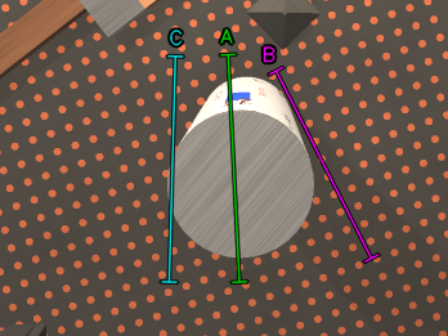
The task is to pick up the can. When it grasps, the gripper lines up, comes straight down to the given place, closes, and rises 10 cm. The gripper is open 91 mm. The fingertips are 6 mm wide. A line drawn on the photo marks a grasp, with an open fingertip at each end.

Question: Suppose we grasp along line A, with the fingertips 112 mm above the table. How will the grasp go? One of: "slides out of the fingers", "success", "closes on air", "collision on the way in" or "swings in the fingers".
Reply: success
